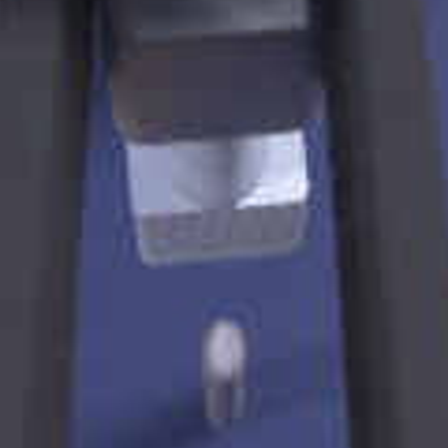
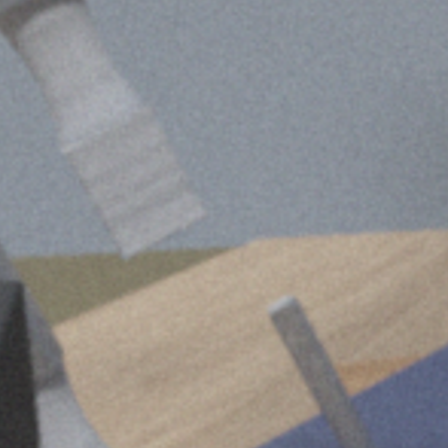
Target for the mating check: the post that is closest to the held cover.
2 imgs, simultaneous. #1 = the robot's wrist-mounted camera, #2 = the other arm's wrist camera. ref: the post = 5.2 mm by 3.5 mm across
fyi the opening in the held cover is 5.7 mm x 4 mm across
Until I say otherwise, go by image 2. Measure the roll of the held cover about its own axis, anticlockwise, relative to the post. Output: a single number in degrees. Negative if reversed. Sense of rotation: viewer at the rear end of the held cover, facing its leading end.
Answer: 5
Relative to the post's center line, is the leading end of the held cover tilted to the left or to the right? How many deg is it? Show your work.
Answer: Leading end at (162,234)
30 mm back along its center line: (65,55)
If it were straight, that would be at (63,56)
The difference has a component of 2.5 px to the right
At about 6.78 px/mm, that's 2.5 / 6.78 = 0.4 mm
Its rear end leans asin(0.4 / 30) = 1° that way, so its leading end points to the left
Final answer: left, 1 degree
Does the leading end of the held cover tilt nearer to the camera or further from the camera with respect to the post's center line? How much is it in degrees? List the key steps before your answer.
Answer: If it were straight, the held cover would be seen about 83° from end-on
It's seen about 82° from end-on
Its rear end leans 83 - 82 = 1° nearer to the camera, so its leading end points further from the camera
Final answer: further, 1 degree
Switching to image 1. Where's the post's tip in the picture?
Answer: (224,349)
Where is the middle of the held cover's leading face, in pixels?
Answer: (213,170)
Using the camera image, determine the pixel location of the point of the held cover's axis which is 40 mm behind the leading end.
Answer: (209,23)
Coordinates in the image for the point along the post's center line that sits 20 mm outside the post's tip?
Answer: (225,303)
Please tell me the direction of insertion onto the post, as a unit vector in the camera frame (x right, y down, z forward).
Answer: [0.00, 0.35, 0.94]
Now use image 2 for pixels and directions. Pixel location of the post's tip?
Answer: (280,301)
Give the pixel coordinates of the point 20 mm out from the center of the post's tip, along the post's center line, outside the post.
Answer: (219,189)
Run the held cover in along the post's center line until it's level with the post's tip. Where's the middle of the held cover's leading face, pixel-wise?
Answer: (219,335)
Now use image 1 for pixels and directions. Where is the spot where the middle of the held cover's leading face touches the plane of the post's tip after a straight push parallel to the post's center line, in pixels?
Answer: (213,222)
